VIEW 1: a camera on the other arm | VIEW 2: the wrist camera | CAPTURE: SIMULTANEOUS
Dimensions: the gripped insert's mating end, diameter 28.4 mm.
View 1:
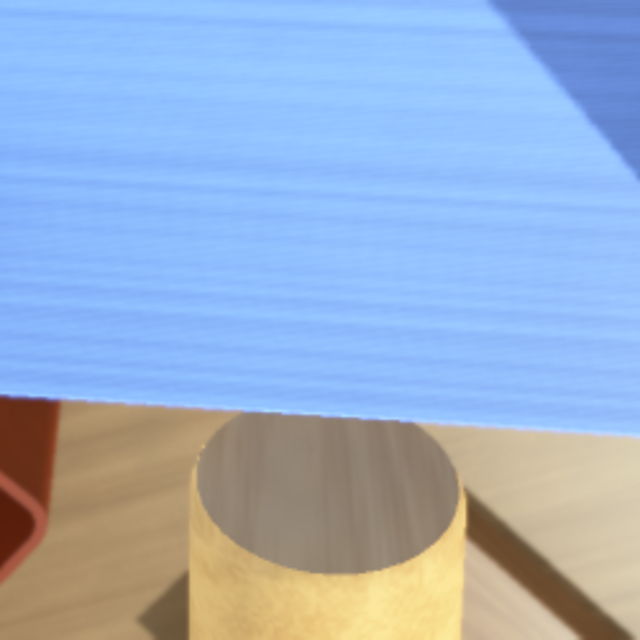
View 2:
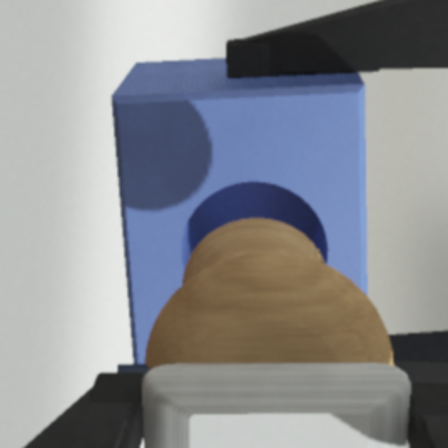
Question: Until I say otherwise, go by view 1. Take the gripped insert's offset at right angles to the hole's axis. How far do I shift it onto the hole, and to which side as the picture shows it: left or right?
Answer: 3 mm to the right
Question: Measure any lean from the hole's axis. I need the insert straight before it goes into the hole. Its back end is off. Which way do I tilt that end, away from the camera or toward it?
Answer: Away from the camera.
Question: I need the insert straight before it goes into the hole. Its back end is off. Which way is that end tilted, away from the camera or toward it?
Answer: Toward the camera.
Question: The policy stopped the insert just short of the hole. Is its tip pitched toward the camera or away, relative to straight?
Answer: Its tip is pitched away from the camera.
